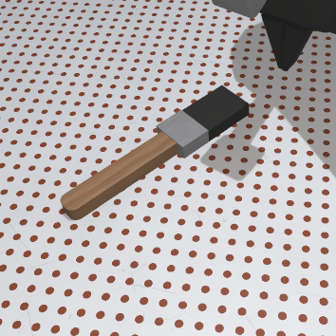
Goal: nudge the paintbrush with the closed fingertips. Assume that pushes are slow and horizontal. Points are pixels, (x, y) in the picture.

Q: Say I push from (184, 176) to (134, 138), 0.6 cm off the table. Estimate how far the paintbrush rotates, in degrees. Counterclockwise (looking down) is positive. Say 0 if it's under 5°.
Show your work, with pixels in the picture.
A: In the picture, it goes mostly left.
The center of mass is at (168, 143).
The push's line passes below the center of mass.
Pushing left, below the center of mass, turns it clockwise.
Answer: -29
